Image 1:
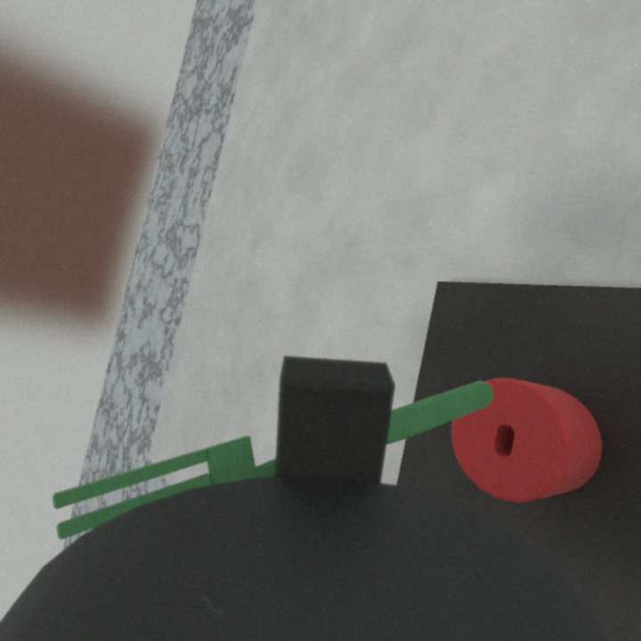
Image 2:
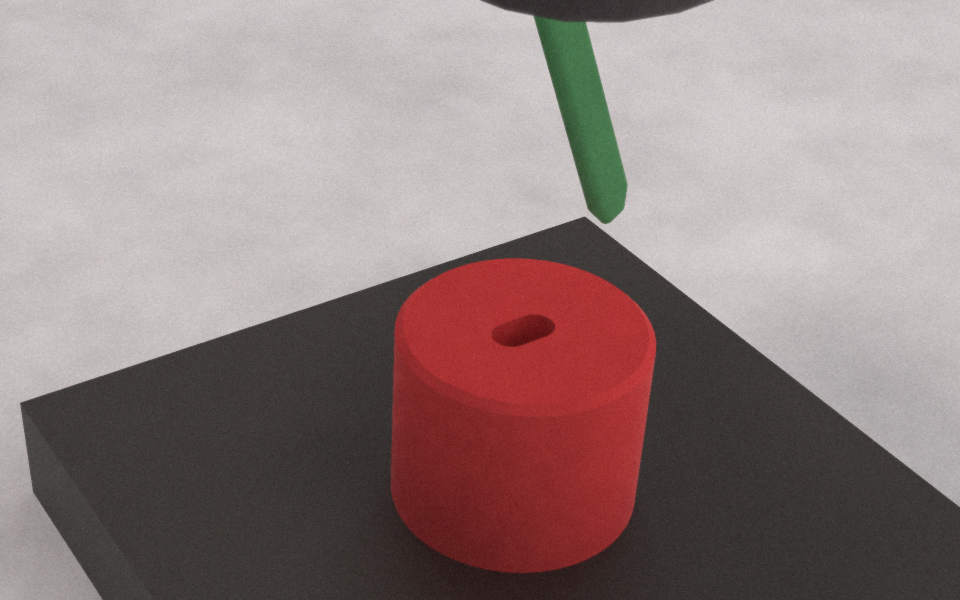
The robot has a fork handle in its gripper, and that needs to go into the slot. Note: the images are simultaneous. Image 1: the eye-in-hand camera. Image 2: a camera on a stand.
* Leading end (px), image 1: (489, 391)
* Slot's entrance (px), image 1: (504, 440)
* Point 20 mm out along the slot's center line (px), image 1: (478, 440)
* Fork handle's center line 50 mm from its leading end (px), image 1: (385, 428)
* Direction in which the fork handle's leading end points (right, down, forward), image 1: [0.82, -0.12, 0.56]
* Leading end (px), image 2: (612, 213)
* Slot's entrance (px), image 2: (523, 330)
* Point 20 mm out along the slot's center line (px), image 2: (531, 232)
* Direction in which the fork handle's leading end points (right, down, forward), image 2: [0.26, 0.73, 0.64]
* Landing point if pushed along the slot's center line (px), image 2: (602, 299)
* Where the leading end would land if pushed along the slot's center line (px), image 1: (511, 394)

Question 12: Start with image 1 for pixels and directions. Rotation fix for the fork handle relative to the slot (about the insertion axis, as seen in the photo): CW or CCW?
CW

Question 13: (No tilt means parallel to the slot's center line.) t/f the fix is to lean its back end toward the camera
true

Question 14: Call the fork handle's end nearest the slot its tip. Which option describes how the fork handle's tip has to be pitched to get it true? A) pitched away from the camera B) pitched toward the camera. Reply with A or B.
A

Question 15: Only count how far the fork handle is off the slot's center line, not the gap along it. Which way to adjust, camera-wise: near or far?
Far.

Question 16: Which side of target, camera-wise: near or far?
Near.

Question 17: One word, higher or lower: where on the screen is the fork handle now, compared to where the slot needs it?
higher

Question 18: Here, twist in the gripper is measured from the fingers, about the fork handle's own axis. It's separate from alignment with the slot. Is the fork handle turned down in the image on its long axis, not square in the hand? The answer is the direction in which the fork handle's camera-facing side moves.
No

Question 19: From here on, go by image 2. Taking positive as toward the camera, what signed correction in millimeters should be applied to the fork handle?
+12 mm

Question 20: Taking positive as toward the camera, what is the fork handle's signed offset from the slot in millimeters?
-12 mm
